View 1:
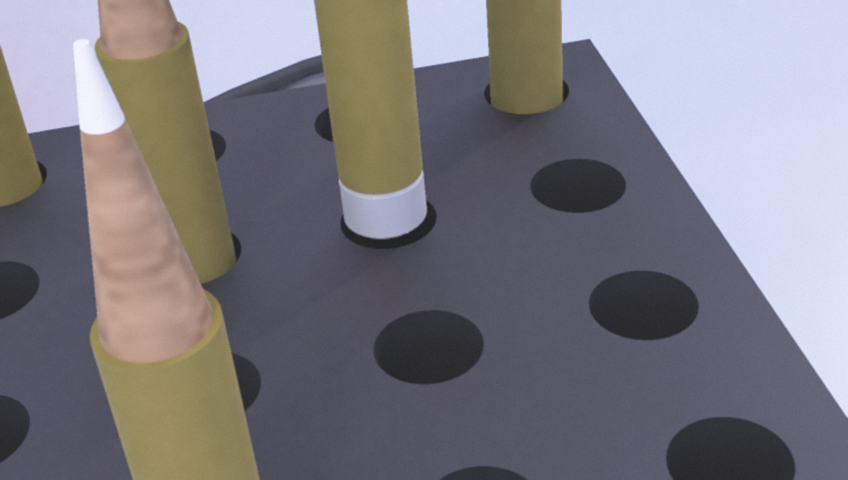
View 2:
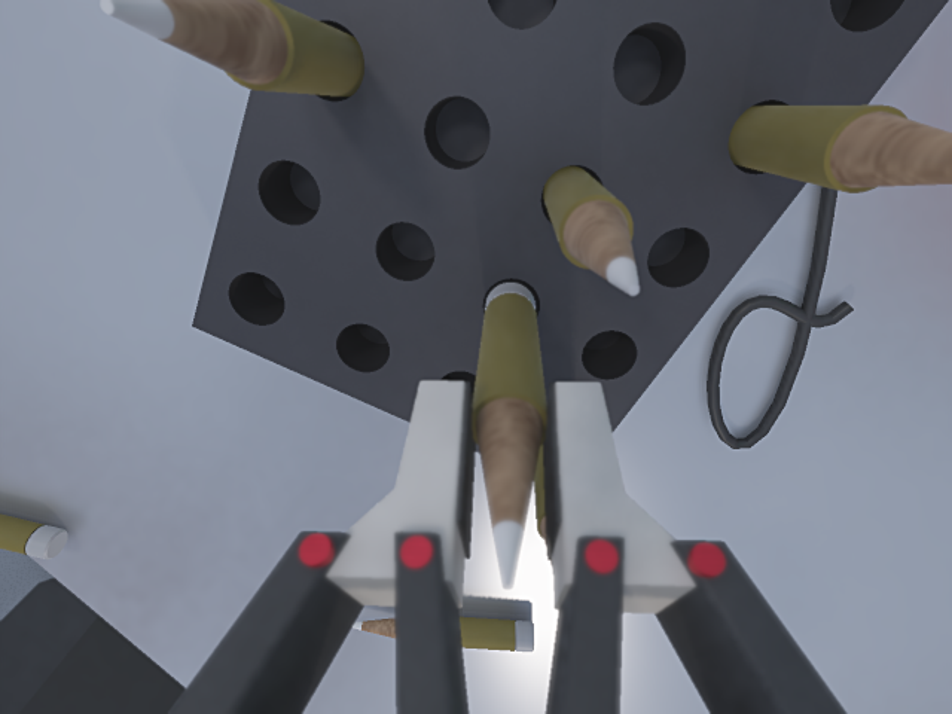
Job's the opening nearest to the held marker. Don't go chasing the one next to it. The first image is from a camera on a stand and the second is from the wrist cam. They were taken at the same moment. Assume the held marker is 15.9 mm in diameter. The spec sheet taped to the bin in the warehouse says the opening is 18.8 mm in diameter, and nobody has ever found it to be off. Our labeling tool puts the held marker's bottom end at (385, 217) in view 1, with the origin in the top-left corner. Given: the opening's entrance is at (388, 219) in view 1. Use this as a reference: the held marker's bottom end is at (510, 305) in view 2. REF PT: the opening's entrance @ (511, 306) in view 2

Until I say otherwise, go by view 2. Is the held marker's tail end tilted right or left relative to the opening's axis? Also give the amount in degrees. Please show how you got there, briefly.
Leading end at (510, 305)
50 mm back along its center line: (509, 378)
If it were straight, that would be at (509, 378)
The difference has a component of 0.0 px left
At about 4.22 px/mm, that's 0.0 / 4.22 = 0.0 mm
Its tail end leans asin(0.0 / 50) = 0° that way
Answer: 0°
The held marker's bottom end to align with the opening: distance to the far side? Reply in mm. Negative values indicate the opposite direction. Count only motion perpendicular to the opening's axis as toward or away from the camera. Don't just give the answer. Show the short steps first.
View 2: leading end at (510, 305), opening at (511, 306)
View 1: leading end at (385, 217), opening at (388, 219)
Let g be the gap along the axis, d the offset away from view 2's camera, and s the offset to the right in view 2
s ≈ -0.4 mm
In view 2 it looks -0.4 mm out along the axis: 0.35 g + 0.94 d = -0.4
In view 1 it looks 0.5 mm out along the axis: 0.81 g + 0.33 d + 0.48 s = 0.5
Solving: g = 1.2 mm, d = -0.9 mm
Answer: 0.9
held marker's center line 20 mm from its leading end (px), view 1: (375, 128)
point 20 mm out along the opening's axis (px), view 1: (378, 131)
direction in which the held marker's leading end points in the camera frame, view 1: [0.08, 0.80, 0.60]
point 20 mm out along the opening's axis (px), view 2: (511, 330)
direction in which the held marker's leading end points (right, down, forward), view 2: [0.04, -0.46, 0.89]
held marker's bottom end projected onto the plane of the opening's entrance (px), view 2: (510, 303)
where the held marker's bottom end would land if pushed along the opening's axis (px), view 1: (386, 222)
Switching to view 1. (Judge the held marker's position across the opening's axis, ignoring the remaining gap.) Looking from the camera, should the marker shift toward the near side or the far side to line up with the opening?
Far side
